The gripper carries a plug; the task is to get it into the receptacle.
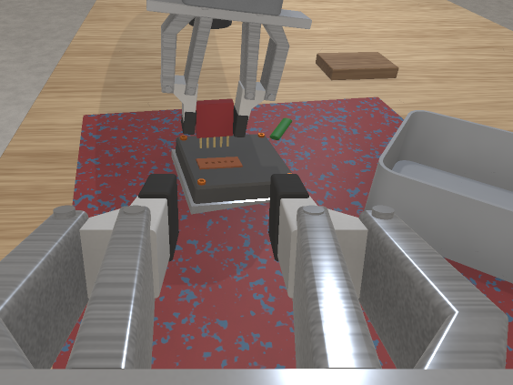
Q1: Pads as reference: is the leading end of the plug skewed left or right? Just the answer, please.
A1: right

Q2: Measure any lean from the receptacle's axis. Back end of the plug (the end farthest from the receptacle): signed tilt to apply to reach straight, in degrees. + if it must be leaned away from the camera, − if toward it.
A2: 6°

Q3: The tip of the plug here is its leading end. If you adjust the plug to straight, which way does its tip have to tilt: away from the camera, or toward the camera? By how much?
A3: Toward the camera, 6 degrees

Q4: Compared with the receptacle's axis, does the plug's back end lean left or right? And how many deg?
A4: 5° left

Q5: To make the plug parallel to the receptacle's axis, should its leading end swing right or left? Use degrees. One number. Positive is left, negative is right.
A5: 5

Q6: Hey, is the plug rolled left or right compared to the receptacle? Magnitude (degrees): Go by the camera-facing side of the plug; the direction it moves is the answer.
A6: 7° left
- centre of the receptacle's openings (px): [219, 162]
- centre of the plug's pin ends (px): [214, 146]
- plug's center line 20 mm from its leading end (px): [214, 123]
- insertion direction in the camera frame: [-0.11, 0.81, 0.58]
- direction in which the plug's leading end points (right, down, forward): [-0.02, 0.76, 0.65]
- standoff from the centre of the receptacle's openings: 12.3 mm
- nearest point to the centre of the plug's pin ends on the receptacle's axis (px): [221, 148]
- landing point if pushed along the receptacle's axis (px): [212, 160]
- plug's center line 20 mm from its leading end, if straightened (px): [217, 122]
